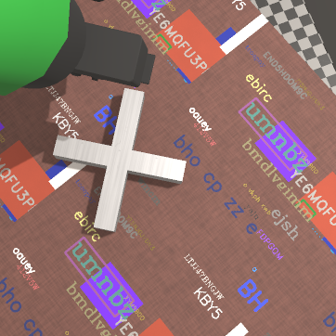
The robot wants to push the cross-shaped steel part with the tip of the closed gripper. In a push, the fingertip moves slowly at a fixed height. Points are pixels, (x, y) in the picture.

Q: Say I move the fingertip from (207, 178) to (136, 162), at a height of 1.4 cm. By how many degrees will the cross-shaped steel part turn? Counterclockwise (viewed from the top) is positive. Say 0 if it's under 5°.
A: 0
